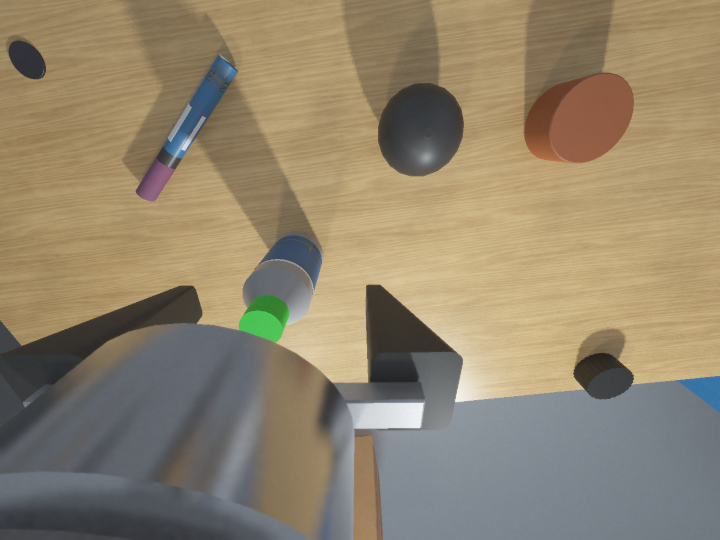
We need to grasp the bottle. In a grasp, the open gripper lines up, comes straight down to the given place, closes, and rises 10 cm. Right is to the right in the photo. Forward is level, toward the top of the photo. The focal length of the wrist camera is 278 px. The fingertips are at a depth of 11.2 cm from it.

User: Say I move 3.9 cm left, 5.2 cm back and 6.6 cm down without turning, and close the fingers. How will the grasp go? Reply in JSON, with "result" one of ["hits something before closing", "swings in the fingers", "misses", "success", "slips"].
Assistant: {"result": "success"}
